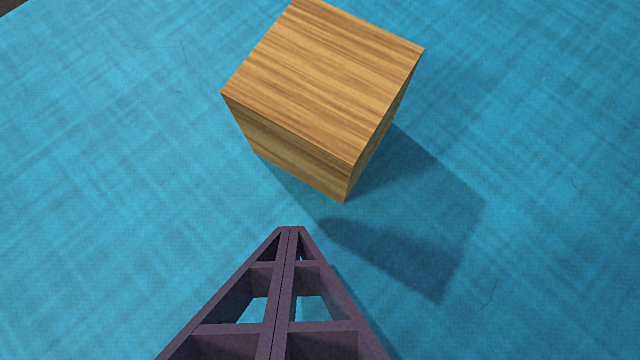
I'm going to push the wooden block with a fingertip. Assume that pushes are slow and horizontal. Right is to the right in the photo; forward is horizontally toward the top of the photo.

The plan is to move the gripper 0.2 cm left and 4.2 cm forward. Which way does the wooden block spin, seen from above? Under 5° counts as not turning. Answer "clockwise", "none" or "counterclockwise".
clockwise

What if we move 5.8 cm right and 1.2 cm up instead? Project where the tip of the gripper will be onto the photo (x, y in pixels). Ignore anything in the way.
[487, 233]

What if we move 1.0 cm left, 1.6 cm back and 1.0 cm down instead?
[264, 289]
